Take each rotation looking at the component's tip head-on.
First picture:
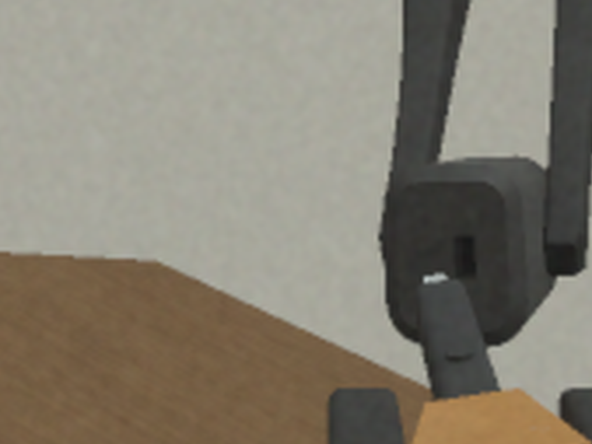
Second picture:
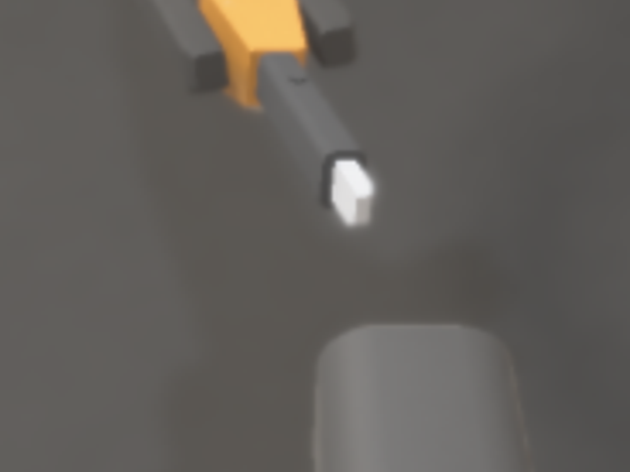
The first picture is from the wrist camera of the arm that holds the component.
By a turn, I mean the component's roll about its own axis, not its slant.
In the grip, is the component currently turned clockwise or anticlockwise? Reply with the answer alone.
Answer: Clockwise
